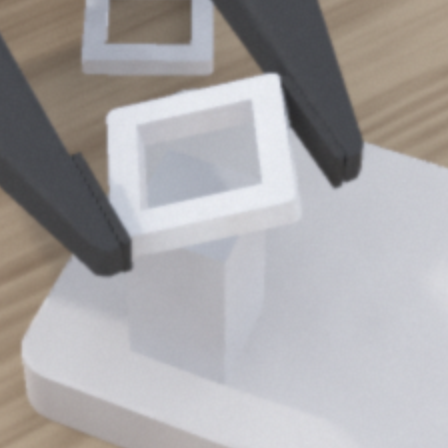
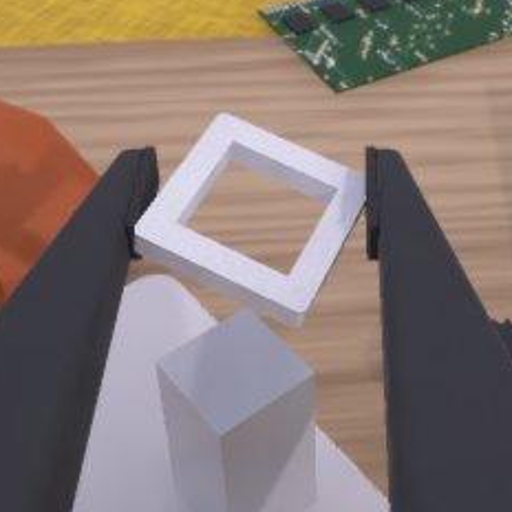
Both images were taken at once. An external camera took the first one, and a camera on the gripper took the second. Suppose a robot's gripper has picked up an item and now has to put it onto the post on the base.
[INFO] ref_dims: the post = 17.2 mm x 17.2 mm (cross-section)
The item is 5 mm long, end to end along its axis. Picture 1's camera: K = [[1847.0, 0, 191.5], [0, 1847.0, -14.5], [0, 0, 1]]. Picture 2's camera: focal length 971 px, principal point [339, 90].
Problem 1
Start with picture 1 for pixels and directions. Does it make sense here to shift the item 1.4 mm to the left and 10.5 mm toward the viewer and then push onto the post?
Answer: Not yet. That move goes the wrong way. Tilt the item's upper end 14 degrees to the right and 5 degrees toward the viewer, pivoting on its lower end. Roll it 28 degrees clockwise, as seen from its upper end. Shift the item 1.4 mm to the left and 10.5 mm away from the viewer. Then guide it straight on.

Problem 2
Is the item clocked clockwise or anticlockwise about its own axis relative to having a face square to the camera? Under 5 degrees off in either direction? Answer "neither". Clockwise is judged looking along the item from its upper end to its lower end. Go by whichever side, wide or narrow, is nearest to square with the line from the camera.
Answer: Clockwise

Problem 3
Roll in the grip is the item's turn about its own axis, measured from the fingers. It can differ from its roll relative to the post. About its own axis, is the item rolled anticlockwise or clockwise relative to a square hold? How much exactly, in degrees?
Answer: 23 degrees clockwise
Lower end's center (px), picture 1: [205, 175]
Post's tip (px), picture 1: [196, 204]
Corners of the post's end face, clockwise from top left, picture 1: [168, 148], [267, 181], [225, 262], [123, 227]
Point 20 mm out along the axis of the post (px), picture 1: [195, 120]
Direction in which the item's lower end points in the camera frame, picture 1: [0.25, 0.74, 0.62]
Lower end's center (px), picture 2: [255, 223]
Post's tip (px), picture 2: [234, 367]
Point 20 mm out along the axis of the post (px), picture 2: [226, 273]
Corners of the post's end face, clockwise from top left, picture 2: [155, 361], [247, 306], [314, 373], [219, 436]
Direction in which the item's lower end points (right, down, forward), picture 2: [-0.18, 0.68, 0.71]
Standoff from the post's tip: 20.1 mm
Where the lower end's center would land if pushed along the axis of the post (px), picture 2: [260, 316]
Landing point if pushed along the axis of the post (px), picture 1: [205, 258]
